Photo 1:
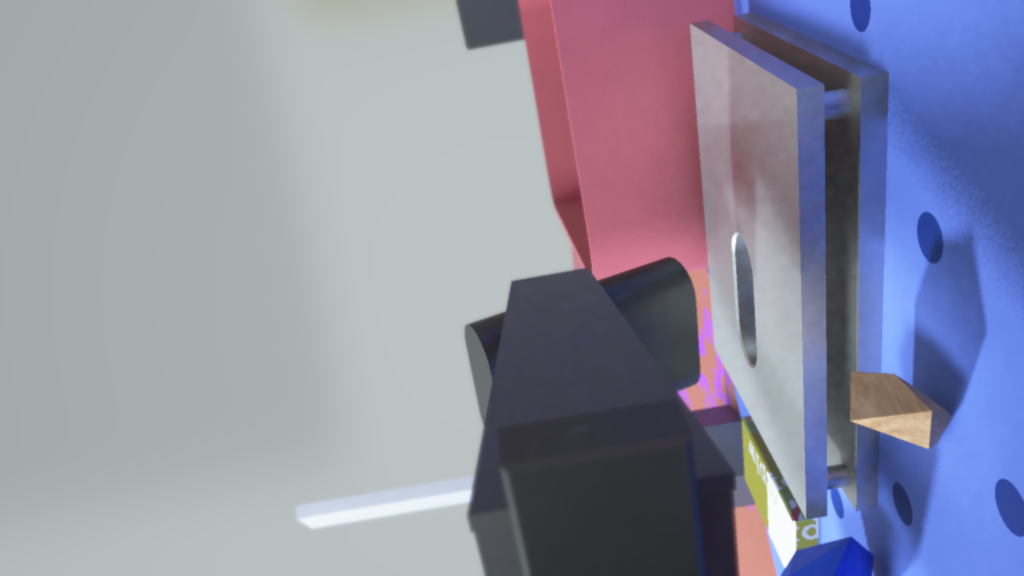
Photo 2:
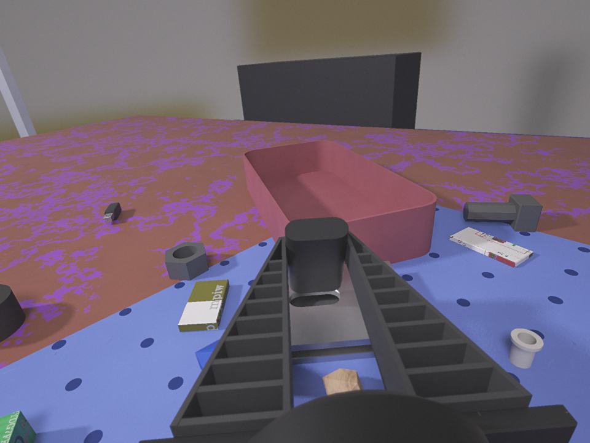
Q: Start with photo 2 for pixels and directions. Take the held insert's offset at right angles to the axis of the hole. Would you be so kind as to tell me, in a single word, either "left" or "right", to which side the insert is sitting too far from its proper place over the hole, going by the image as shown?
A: right
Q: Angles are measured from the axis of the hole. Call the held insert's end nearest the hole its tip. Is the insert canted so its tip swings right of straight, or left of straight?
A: Left
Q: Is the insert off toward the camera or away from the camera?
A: toward the camera
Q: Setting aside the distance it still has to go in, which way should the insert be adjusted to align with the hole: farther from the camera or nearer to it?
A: Farther
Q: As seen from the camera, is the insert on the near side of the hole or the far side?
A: near
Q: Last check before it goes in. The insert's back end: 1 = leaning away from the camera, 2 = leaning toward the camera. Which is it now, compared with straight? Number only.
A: 2
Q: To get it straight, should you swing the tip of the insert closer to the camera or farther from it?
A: closer
